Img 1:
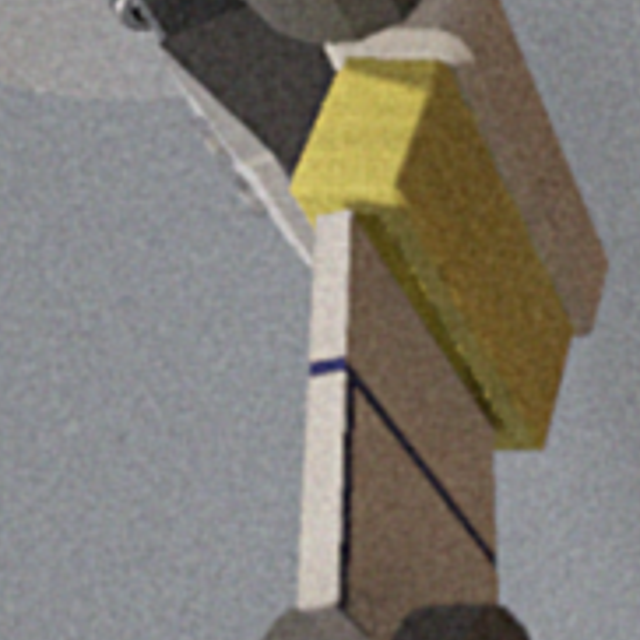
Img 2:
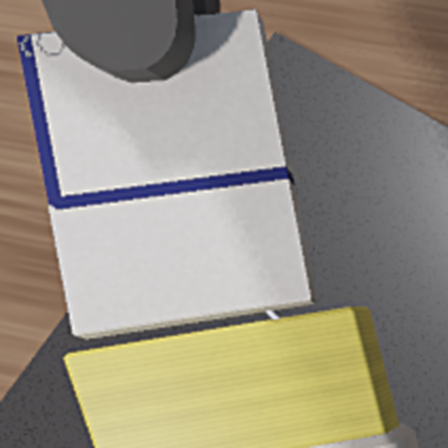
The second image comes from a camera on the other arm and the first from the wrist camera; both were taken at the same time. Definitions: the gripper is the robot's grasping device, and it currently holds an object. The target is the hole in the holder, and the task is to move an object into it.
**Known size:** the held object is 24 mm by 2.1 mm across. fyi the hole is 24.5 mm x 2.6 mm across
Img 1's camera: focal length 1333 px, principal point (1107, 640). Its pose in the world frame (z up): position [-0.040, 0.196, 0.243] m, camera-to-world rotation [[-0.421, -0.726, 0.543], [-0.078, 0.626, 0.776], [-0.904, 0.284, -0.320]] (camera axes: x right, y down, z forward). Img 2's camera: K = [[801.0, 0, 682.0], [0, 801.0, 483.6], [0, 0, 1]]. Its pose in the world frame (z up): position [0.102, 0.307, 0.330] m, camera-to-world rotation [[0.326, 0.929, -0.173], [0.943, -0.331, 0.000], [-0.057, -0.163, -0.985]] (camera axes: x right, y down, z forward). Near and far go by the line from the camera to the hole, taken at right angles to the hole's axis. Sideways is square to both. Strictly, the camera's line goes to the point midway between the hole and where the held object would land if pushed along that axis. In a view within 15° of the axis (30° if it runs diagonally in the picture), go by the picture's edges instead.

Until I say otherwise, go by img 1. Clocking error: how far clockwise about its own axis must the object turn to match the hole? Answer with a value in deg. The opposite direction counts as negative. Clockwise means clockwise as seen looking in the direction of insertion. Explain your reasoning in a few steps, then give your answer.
Across its leading end, its midline runs from (400, 335) to (428, 330)
Matched to the hole, that would run from (399, 335) to (428, 330)
So it's rolled about 1° anticlockwise
Answer: 1
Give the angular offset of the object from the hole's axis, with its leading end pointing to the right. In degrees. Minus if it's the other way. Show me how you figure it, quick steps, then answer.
Leading end at (414, 333)
20 mm back along its center line: (414, 549)
If it were straight, that would be at (340, 555)
The difference has a component of 67.8 px to the right
At about 16.64 px/mm, that's 67.8 / 16.64 = 4.1 mm
Its rear end leans asin(4.1 / 20) = 12° that way, so its leading end points to the left
Answer: -12
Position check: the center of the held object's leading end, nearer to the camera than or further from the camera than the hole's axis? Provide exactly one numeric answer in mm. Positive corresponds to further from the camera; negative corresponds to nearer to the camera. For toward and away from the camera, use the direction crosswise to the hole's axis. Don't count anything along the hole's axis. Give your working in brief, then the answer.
Img 1: leading end at (414, 333), hole at (431, 339)
Img 2: leading end at (198, 319), hole at (224, 329)
Let g be the gap along the axis, d the offset away from img 1's camera, and s the offset to the right in img 1
s ≈ -1.2 mm
In img 1 it looks 0.0 mm out along the axis: 0.8 g + 0.6 d = 0.0
In img 2 it looks 1.4 mm out along the axis: 1.0 g + 0.03 d - 0.02 s = 1.4
Solving: g = 1.4 mm, d = -1.9 mm
Answer: -1.9
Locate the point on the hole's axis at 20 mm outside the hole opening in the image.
(362, 555)
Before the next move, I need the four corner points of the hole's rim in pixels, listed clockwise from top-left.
(338, 217), (376, 217), (507, 437), (476, 437)
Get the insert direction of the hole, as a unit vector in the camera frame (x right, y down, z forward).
[-0.01, -0.87, 0.49]
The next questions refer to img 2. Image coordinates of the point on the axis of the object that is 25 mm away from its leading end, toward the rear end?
(155, 90)
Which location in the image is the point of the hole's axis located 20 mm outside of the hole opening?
(165, 132)
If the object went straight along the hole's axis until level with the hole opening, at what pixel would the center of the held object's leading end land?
(203, 332)
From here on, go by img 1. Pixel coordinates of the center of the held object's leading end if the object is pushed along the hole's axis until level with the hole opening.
(419, 318)
